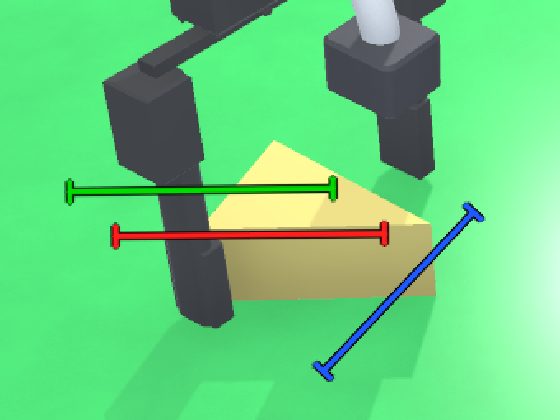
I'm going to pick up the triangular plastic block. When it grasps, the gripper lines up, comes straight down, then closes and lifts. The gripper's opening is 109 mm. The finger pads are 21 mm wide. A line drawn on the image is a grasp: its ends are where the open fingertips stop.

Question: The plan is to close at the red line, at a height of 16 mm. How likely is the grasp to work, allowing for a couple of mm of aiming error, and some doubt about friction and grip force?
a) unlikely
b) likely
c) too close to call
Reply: a
